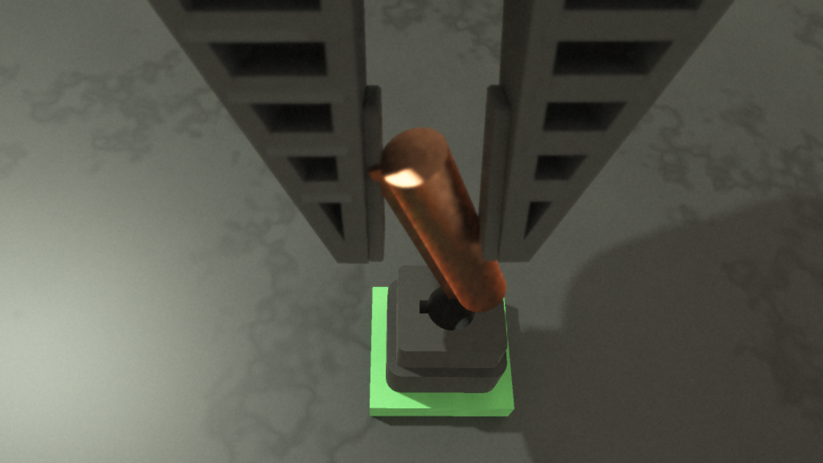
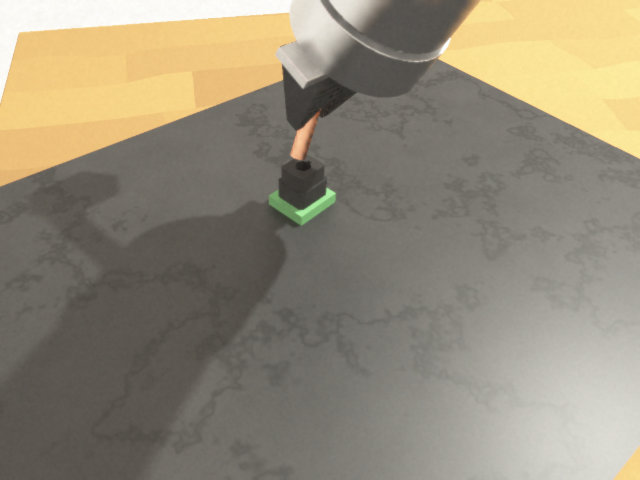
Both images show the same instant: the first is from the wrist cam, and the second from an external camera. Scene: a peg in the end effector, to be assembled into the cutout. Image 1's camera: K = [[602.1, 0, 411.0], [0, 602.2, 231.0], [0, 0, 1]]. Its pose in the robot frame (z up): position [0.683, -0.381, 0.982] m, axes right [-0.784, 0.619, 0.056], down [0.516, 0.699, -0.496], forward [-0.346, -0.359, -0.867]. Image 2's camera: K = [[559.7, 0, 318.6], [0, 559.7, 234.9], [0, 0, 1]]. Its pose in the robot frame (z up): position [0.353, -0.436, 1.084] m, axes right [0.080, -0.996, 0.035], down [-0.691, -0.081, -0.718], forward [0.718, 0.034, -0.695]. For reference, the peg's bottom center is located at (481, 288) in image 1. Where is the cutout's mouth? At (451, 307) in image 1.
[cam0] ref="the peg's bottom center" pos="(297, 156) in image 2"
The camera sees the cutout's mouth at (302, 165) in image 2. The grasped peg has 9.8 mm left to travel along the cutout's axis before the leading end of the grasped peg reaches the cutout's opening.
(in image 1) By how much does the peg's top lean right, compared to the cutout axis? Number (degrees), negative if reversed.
-20
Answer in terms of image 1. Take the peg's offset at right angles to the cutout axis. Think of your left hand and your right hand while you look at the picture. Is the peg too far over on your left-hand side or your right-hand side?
It's too far over on the right-hand side.
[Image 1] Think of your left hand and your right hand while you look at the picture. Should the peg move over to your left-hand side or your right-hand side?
It should move over to the left-hand side.
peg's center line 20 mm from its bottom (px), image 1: (455, 239)
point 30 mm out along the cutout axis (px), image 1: (472, 236)
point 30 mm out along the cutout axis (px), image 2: (303, 126)
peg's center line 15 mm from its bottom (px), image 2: (304, 134)
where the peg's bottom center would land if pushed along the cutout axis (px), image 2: (297, 169)
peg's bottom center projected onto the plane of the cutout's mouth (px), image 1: (473, 308)
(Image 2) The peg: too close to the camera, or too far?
Too close
